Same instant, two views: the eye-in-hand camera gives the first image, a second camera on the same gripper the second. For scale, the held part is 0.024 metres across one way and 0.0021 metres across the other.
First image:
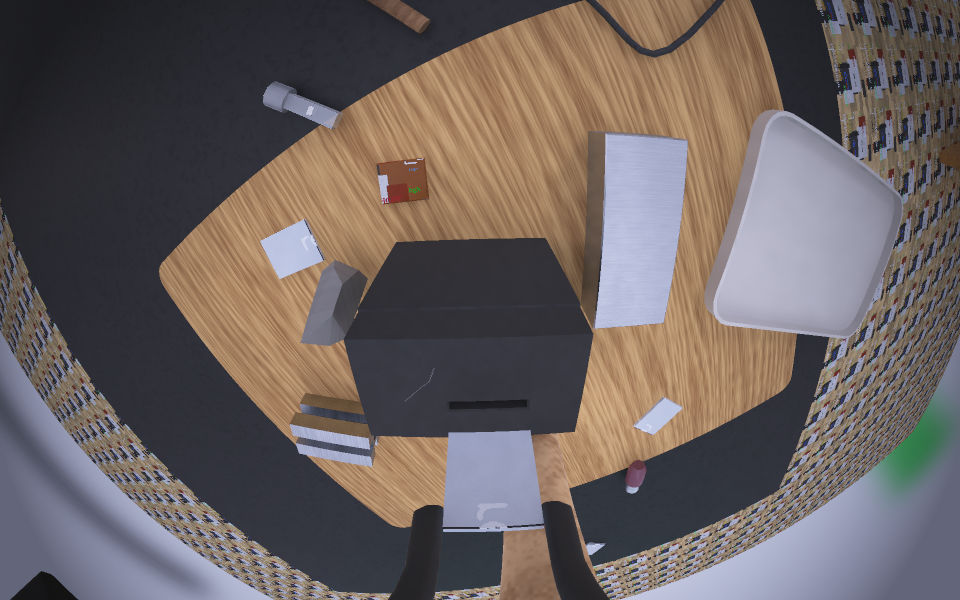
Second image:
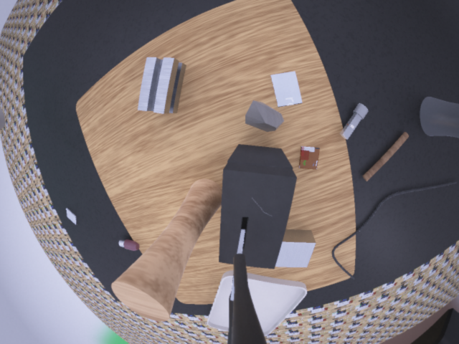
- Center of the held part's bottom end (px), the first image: [489, 433]
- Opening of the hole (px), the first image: [488, 406]
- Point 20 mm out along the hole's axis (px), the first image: [490, 454]
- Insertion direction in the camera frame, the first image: [-0.01, -0.47, 0.88]
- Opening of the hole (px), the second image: [243, 233]
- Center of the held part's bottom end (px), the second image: [241, 245]
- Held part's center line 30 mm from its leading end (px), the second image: [234, 284]
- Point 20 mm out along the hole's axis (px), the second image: [239, 254]
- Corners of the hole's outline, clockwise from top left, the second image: [242, 217], [248, 217], [243, 248], [238, 247]
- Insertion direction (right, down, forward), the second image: [0.15, -0.31, 0.94]
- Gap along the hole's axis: 12 mm
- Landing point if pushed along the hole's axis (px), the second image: [243, 233]
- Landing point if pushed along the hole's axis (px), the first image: [488, 406]

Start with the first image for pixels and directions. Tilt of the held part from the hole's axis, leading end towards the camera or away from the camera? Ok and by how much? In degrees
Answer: 0°
